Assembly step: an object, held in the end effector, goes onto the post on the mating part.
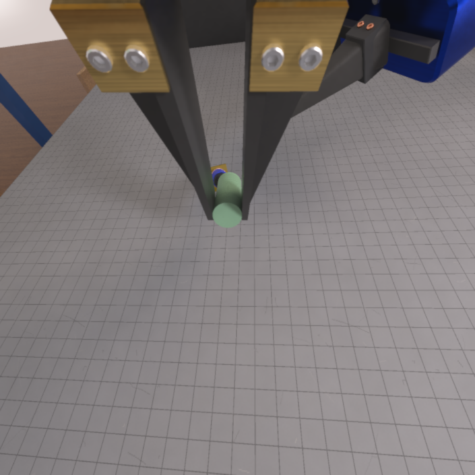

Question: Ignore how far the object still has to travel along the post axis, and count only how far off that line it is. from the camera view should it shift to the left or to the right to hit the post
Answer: to the left
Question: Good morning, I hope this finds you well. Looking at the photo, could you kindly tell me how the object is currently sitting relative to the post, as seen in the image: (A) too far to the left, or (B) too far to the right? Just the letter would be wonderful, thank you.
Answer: B
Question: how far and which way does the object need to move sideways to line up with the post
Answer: 4.4 mm left
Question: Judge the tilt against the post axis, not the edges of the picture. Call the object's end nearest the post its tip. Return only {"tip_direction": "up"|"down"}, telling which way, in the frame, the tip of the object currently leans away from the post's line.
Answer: {"tip_direction": "up"}
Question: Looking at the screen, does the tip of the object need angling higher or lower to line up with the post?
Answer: Lower
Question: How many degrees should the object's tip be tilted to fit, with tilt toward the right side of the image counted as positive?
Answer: -8°
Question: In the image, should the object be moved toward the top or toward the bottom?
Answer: Bottom
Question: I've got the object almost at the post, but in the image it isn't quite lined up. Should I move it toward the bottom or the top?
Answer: bottom
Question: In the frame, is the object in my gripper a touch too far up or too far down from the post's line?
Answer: up
